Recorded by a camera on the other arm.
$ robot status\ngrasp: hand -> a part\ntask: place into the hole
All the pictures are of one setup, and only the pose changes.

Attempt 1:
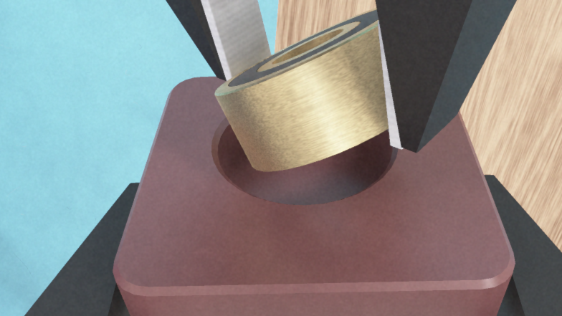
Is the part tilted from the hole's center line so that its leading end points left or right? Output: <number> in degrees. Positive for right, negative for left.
24

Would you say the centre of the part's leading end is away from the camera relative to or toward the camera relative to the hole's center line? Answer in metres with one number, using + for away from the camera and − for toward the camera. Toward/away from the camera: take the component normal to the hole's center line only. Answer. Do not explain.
-0.0100

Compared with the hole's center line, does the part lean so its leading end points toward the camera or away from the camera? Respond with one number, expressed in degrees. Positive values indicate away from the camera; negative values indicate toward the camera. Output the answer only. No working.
-22

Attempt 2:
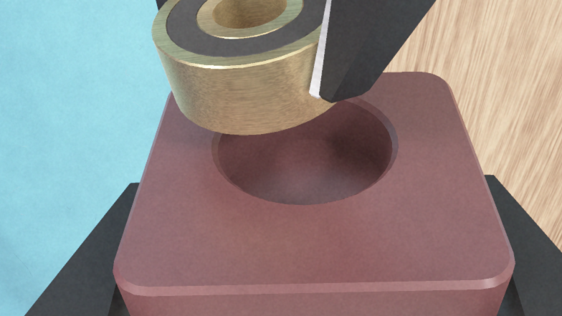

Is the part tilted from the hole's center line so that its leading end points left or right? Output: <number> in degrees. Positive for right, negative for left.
6

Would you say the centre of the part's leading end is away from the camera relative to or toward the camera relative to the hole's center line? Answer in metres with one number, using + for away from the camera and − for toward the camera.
0.0050

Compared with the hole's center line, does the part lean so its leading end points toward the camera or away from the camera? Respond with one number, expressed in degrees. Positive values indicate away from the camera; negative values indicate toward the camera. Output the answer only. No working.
4
